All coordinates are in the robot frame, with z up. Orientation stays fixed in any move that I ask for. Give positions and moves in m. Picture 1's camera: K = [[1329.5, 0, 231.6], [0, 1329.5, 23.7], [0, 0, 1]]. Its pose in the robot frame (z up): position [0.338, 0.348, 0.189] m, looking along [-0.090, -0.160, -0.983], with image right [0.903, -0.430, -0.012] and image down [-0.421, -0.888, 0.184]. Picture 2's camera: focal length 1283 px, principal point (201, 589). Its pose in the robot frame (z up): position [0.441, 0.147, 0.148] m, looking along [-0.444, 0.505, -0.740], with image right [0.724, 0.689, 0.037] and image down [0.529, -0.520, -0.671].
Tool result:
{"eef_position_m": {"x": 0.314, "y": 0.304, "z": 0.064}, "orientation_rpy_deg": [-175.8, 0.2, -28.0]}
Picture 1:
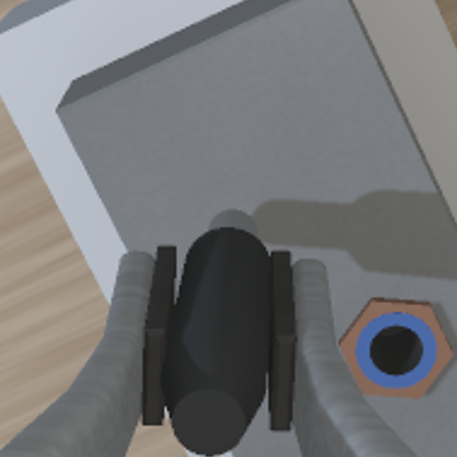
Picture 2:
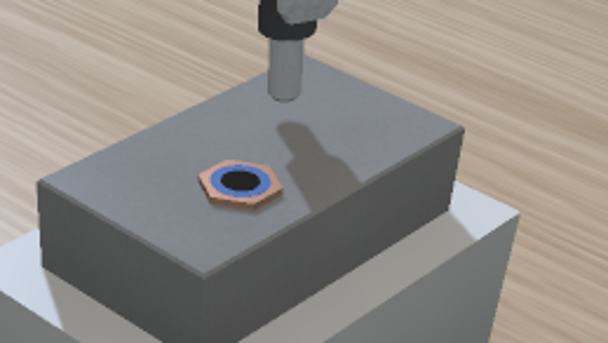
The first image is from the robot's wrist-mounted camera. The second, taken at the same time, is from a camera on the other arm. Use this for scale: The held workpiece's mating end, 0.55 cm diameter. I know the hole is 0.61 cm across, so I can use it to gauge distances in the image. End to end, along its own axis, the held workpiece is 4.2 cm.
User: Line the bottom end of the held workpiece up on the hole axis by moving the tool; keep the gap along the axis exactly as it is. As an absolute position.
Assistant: {"x": 0.324, "y": 0.282, "z": 0.064}
